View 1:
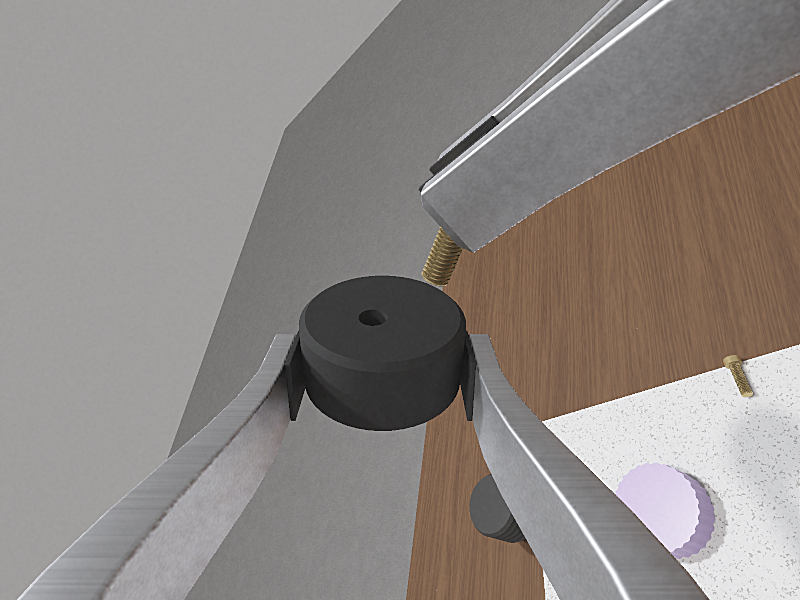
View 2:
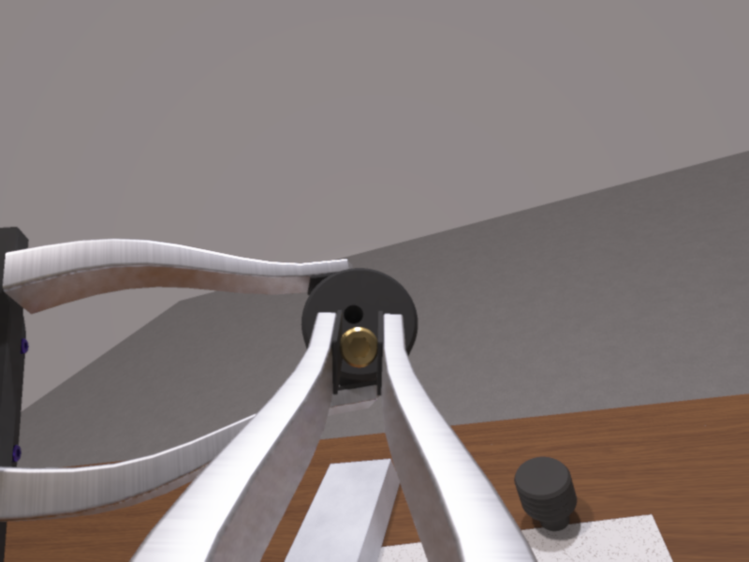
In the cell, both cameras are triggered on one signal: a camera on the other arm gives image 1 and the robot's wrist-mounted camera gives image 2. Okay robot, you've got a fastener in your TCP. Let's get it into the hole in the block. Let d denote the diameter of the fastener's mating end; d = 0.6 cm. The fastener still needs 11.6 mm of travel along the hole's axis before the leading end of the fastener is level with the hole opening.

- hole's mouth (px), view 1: (372, 317)
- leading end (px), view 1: (434, 278)
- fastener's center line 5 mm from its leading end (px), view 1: (443, 258)
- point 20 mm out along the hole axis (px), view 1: (372, 234)
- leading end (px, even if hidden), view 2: (353, 345)
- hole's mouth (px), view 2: (353, 314)
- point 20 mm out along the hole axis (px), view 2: (354, 291)
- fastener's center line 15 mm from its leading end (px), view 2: (356, 346)
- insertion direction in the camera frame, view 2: [-0.05, 0.38, 0.92]
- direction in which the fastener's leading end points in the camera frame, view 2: [-0.10, 0.11, 0.99]
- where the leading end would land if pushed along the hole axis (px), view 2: (353, 354)
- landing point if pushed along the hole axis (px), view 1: (431, 325)
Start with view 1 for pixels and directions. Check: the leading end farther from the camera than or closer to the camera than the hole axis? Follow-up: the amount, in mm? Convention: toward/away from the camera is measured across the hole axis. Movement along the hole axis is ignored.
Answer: 2 mm closer
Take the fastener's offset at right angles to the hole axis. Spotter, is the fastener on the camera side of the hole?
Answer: Yes
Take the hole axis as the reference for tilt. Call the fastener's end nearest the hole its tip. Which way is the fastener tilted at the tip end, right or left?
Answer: Left
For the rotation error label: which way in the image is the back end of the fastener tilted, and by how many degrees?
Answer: Right, 17°
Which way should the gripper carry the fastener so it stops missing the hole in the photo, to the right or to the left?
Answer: It should carry it to the left.
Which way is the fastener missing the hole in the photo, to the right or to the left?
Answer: It's missing it to the right.
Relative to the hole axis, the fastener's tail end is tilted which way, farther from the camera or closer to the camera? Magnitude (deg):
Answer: 0 degrees
